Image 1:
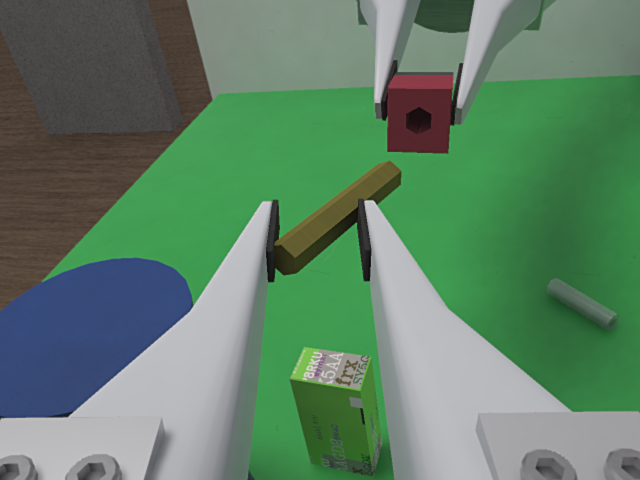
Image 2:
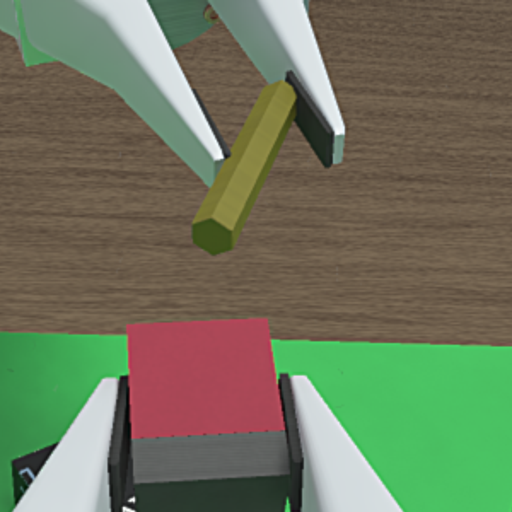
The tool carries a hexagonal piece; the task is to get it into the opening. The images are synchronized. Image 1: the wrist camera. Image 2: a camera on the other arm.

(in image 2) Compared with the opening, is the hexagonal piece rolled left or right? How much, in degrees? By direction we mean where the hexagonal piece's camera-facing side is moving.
4 degrees left
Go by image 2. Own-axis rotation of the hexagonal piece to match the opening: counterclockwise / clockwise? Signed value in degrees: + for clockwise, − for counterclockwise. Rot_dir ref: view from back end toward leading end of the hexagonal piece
-4
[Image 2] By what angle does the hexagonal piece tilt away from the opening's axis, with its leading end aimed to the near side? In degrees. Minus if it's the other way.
+8
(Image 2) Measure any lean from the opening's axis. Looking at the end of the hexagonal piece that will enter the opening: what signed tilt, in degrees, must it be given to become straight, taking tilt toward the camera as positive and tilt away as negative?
-8°
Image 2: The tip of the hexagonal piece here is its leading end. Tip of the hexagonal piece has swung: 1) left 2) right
1
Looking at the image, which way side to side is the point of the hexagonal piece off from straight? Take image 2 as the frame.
Left
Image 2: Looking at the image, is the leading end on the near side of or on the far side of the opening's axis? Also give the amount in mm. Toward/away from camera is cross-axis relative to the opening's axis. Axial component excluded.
6.2 mm to the far side
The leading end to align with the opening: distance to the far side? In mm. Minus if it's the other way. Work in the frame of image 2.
-6.2
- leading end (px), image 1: [389, 174]
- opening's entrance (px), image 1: [418, 121]
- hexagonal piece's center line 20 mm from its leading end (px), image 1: [346, 208]
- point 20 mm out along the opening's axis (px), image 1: [413, 140]
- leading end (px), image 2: [211, 237]
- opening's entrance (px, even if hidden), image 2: [195, 365]
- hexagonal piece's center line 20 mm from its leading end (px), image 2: [246, 167]
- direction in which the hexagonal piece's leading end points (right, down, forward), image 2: [-0.29, 0.71, -0.64]
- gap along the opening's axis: 30.1 mm
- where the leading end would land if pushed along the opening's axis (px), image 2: [230, 388]
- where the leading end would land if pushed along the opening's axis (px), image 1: [400, 139]
